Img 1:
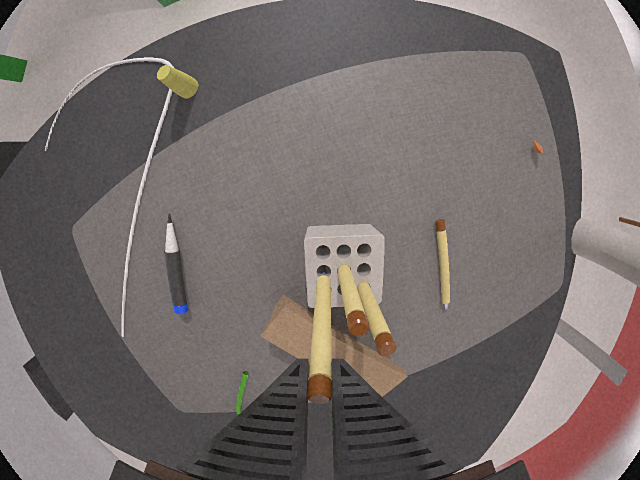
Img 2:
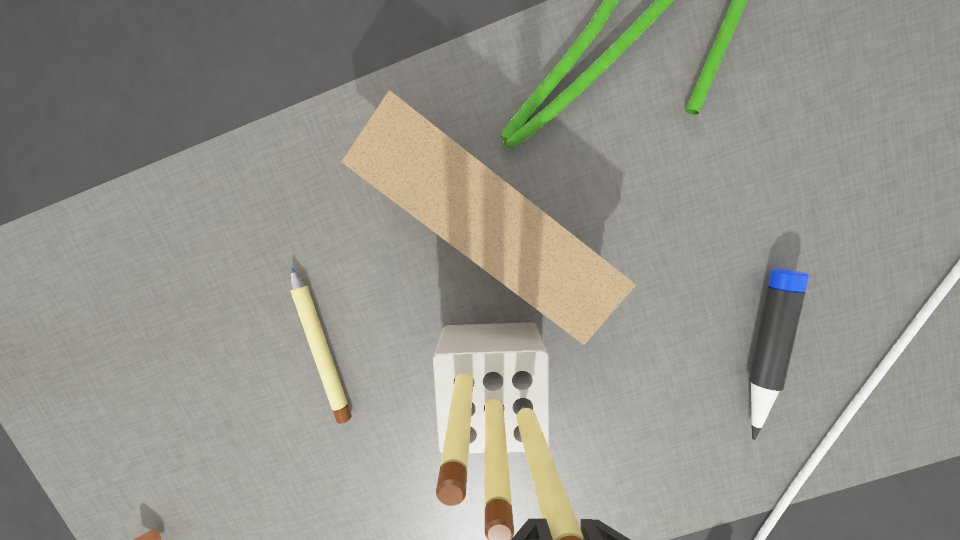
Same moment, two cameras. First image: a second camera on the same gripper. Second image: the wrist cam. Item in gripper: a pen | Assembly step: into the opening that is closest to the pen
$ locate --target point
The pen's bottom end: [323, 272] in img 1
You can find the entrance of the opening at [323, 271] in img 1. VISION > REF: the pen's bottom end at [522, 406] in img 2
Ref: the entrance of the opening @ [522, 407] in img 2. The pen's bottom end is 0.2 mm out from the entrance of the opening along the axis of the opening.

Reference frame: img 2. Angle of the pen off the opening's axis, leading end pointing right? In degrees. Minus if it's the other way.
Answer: -3.2
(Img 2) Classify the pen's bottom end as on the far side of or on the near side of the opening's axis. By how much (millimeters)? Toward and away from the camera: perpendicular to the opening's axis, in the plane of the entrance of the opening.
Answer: near side, 0.4 mm
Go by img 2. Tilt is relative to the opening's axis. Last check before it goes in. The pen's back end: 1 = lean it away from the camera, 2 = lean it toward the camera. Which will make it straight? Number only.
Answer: 1
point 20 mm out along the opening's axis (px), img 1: [324, 283]
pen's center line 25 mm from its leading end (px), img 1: [323, 292]
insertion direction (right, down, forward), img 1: [0.00, -0.24, 0.97]
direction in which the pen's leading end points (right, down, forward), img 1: [0.03, -0.37, 0.93]
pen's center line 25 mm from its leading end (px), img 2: [530, 430]
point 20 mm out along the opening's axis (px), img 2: [527, 431]
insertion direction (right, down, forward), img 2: [0.01, -0.18, 0.98]
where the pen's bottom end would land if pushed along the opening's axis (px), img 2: [522, 406]
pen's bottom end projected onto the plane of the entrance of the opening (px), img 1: [323, 272]
